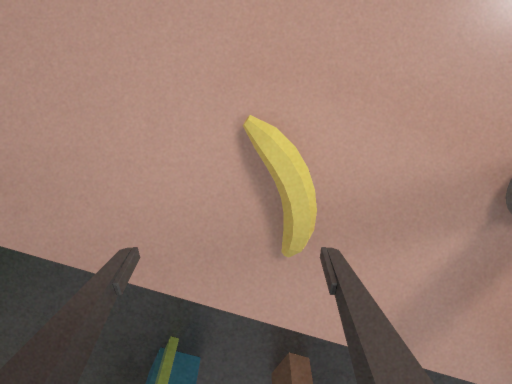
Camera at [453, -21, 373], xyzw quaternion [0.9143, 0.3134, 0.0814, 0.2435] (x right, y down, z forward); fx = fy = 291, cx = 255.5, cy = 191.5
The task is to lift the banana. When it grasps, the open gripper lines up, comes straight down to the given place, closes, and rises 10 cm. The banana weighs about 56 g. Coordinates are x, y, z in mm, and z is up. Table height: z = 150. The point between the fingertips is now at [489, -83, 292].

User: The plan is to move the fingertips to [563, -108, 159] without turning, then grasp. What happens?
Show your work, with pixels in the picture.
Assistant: Open fingertips: [258, 206] and [333, 206]
Their height above the table: 9 mm
Way in: clear.
The fingers overlap it by 15 mm from their tips.
Width at the pads: 29 mm
Once gripped, the pads press on it about 10° from head-on.
Weight: about 56 g
Center of mass: [290, 194], 17 mm horizontally from the middle of where it's gripped
The pads can hold that.
Answer: It's held firmly, and lifts cleanly.
